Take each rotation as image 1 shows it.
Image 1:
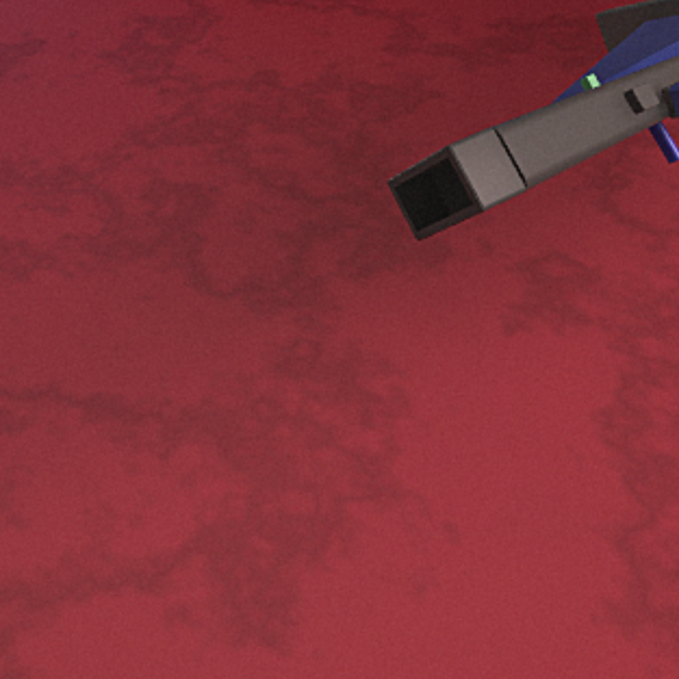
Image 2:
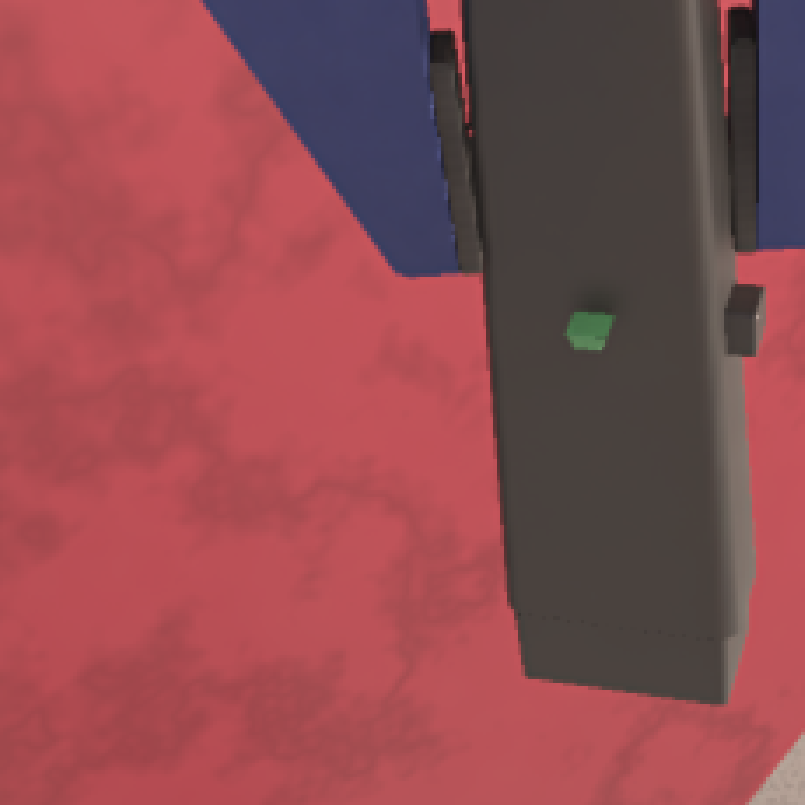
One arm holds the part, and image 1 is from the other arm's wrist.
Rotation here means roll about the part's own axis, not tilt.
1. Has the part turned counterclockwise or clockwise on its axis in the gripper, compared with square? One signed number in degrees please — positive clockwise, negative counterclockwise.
-16
